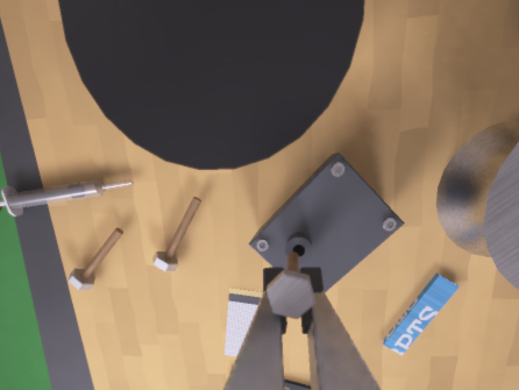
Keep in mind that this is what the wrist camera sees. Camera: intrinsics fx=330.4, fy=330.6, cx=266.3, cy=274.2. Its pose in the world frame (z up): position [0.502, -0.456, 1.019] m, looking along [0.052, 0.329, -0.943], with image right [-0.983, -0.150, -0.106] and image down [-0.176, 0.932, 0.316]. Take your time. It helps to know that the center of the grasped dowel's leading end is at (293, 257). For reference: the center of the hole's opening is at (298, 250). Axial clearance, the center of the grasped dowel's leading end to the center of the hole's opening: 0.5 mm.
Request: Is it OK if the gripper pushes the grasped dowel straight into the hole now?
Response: Not yet. Shift the grasped dowel 3 mm right and 3 mm up in the image. Then push it straight in.

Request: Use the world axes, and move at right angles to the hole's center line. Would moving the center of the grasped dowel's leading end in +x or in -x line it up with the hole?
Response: -x

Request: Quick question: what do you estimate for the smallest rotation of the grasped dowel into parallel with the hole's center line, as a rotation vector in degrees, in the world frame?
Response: [0, 1, 0]

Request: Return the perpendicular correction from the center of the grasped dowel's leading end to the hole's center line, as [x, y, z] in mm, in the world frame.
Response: [-2.0, -3.6, 0.0]

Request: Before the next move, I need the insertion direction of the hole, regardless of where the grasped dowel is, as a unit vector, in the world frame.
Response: [0.00, 0.00, -1.00]

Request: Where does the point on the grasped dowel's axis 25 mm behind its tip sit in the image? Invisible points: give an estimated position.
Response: (292, 273)

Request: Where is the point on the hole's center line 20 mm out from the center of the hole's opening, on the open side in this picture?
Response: (298, 262)

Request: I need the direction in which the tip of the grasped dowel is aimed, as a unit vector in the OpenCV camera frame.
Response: [0.09, -0.31, 0.94]

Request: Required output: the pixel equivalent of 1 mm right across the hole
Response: 2.1

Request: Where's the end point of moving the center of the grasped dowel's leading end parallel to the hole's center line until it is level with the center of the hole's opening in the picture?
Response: (293, 257)

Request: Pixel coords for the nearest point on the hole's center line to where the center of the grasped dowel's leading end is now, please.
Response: (298, 251)
